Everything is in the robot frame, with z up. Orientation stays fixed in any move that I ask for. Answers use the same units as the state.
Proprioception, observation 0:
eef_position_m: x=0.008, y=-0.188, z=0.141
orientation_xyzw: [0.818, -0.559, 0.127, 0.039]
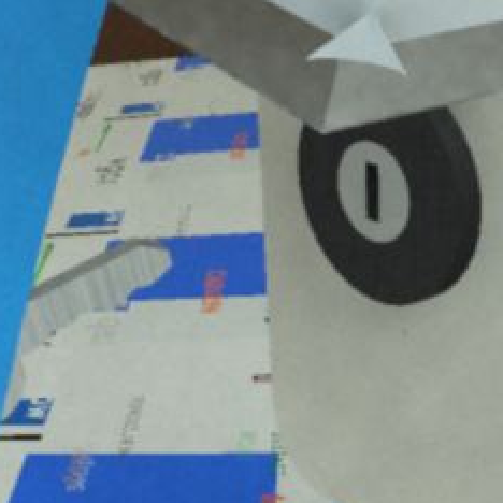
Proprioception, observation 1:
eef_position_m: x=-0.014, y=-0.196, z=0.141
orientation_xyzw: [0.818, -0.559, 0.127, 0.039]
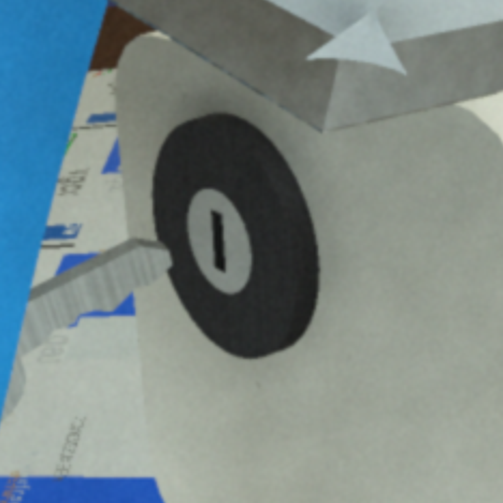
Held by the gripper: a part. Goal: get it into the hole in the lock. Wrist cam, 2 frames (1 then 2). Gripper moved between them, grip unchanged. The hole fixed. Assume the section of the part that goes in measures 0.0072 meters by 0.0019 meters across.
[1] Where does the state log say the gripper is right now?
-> x=-0.014, y=-0.196, z=0.141
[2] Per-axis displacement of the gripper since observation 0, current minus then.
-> x=-0.022, y=-0.008, z=0.000
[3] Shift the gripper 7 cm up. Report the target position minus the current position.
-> x=0.000, y=0.000, z=0.070
